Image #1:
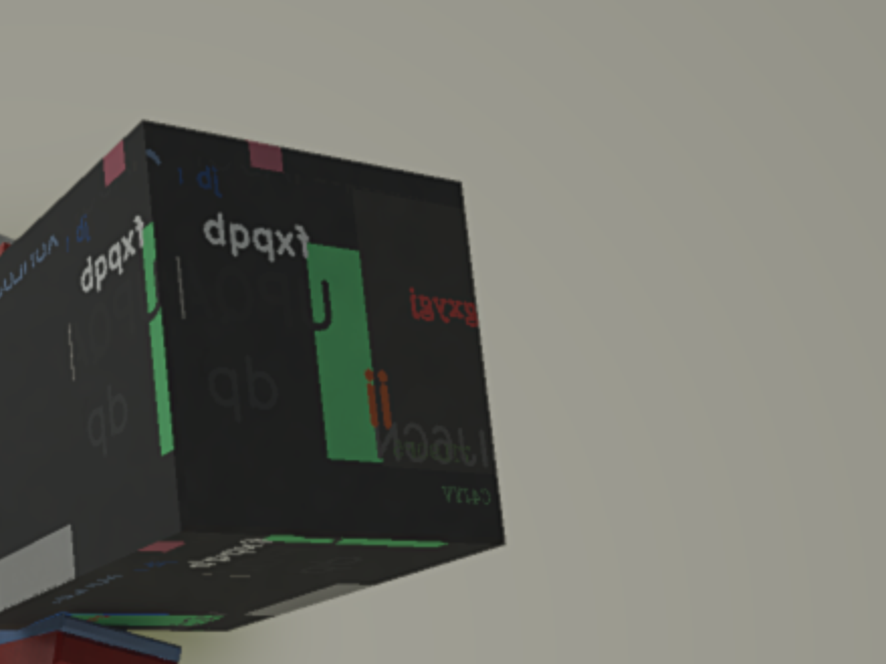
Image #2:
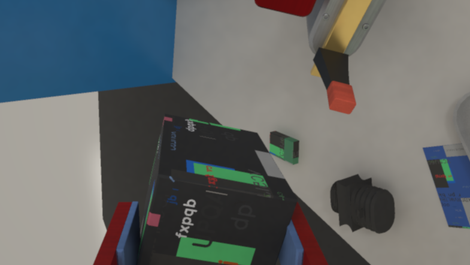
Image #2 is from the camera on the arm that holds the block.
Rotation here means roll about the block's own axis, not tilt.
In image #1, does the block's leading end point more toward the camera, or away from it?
Toward
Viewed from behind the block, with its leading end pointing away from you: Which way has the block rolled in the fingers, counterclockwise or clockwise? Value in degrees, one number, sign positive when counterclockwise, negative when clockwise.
-14
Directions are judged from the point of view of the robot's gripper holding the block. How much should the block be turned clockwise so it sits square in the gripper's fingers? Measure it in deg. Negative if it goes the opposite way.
-14
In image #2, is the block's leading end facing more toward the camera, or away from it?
Away
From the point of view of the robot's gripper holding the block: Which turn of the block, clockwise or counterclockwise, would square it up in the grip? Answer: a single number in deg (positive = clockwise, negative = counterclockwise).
-14
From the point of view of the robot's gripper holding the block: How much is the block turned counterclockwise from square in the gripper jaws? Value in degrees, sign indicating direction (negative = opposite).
-14
